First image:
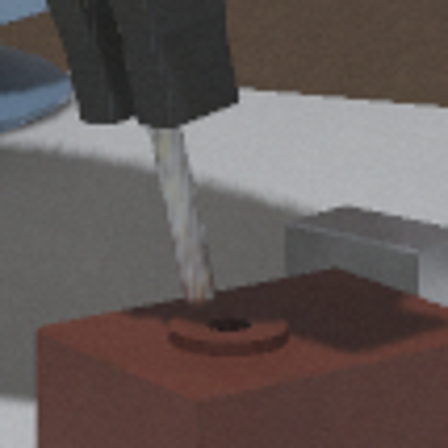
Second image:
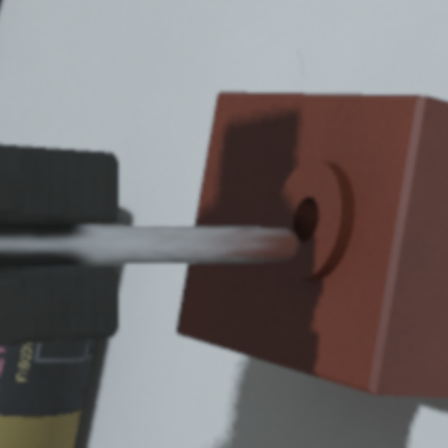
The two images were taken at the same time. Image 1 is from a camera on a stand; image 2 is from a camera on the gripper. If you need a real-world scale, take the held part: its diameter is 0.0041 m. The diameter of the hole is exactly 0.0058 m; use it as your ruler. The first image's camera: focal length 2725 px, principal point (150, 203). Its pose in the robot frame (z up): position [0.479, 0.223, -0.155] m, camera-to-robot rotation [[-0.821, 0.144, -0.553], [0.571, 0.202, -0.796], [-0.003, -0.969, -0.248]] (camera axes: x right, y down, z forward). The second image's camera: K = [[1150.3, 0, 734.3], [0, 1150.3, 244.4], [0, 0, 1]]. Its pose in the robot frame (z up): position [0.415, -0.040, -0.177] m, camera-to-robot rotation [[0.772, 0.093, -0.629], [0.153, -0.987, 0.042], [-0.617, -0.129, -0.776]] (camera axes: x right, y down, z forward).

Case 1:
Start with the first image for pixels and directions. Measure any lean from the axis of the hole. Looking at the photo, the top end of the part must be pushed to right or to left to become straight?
right

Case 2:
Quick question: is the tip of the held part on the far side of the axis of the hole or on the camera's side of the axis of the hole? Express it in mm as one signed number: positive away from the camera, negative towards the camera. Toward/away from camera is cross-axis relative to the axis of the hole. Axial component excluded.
2

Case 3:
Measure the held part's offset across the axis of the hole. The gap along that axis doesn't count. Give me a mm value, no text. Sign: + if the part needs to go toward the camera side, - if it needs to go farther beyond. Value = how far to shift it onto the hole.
2

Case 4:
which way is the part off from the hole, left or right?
left

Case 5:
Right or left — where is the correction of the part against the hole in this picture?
Right
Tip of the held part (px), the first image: (202, 307)
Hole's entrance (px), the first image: (228, 324)
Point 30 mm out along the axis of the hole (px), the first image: (229, 92)
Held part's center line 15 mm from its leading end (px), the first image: (179, 194)
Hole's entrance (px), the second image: (306, 219)
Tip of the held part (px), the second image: (294, 244)
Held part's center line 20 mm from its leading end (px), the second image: (138, 244)
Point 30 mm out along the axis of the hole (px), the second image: (42, 177)
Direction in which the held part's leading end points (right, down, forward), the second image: [0.50, 0.00, 0.87]
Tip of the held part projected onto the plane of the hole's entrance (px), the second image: (308, 246)
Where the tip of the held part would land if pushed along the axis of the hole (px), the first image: (202, 320)

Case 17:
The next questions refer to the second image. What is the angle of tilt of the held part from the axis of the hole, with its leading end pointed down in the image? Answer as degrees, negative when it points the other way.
-7

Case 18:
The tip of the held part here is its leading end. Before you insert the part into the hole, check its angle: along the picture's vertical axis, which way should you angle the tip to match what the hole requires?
Down

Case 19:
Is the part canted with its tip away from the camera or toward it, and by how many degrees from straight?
Tip away from the camera, 9°
